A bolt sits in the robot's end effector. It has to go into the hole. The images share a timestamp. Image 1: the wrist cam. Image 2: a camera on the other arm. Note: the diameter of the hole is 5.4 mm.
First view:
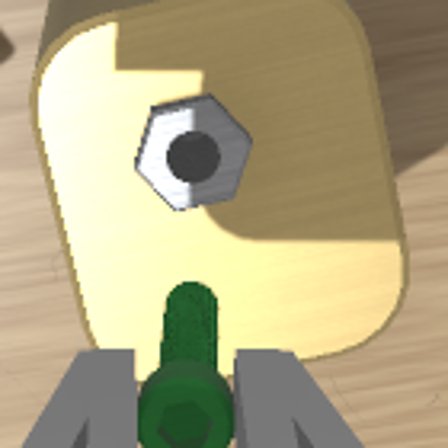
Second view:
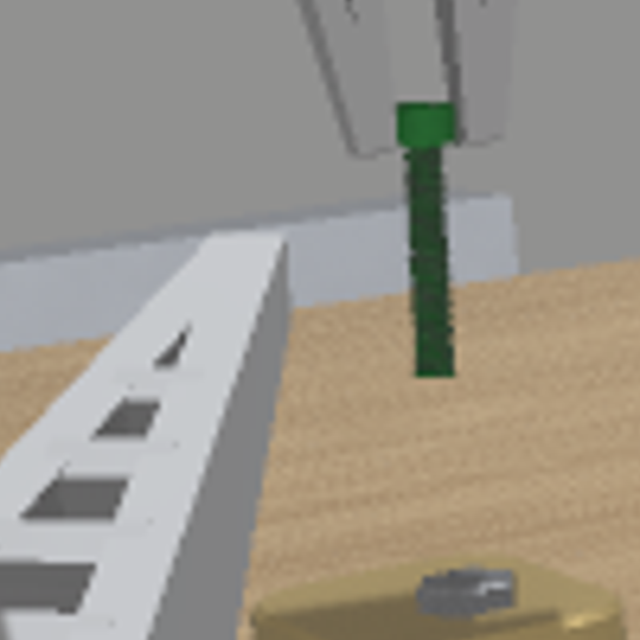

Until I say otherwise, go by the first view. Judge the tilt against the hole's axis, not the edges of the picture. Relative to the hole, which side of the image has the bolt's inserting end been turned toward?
Right
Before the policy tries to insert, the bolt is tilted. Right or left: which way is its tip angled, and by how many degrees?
Right, 3 degrees
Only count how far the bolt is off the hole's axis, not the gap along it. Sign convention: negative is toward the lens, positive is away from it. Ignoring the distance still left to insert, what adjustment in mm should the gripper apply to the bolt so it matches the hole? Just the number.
-8.3
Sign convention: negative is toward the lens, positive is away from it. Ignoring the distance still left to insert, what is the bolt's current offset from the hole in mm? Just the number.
8.3
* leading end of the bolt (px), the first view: (191, 305)
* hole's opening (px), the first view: (193, 157)
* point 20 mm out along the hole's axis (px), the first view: (199, 211)
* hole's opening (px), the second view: (465, 578)
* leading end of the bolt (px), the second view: (435, 375)
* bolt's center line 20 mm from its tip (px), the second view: (426, 198)
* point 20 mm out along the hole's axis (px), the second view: (447, 401)
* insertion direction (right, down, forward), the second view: [0.09, 0.99, 0.14]
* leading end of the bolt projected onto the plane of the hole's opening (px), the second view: (454, 563)
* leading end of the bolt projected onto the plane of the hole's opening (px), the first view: (185, 239)
